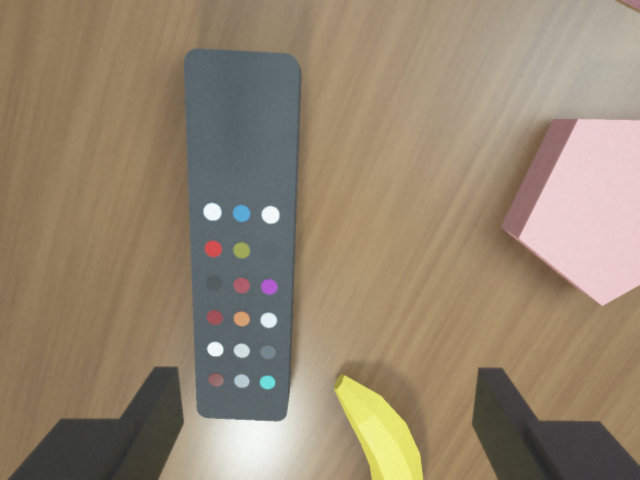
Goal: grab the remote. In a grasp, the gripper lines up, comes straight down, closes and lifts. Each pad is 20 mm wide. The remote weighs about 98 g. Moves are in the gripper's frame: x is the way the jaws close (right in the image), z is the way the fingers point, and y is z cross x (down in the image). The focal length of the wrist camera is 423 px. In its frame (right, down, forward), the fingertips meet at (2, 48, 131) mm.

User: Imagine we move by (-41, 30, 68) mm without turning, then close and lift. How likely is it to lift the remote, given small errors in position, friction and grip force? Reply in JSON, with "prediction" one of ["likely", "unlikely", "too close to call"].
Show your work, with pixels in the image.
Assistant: Open fingertips: (149, 357) and (335, 357)
Their height above the table: 8 mm
Way in: clear.
The fingers overlap it by 10 mm from their tips.
Width at the pads: 44 mm
Once gripped, the pads press on it head-on.
Weight: about 98 g
Center of mass: (245, 252), 54 mm horizontally from the middle of where it's gripped
The pads can hold that.
Answer: {"prediction": "likely"}

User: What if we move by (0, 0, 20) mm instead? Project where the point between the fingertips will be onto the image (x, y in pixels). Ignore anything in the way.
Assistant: (328, 358)

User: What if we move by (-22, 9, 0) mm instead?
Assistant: (258, 418)

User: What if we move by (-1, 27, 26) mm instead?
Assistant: (324, 411)

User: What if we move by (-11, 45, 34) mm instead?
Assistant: (300, 434)

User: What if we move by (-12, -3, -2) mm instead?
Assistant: (286, 388)

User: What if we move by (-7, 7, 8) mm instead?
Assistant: (305, 396)

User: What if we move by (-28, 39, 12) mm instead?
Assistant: (250, 464)
